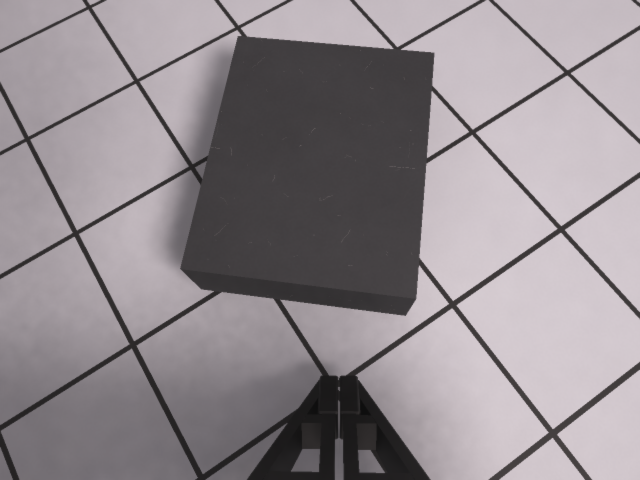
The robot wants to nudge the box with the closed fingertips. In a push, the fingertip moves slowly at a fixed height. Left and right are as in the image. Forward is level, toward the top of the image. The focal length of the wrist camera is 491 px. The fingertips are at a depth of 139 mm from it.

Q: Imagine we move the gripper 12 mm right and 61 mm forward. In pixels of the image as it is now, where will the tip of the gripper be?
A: [373, 192]

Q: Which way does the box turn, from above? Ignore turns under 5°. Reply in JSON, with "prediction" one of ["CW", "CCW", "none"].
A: {"prediction": "CCW"}

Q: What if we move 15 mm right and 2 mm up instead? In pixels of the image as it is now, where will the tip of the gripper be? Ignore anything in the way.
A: [392, 387]
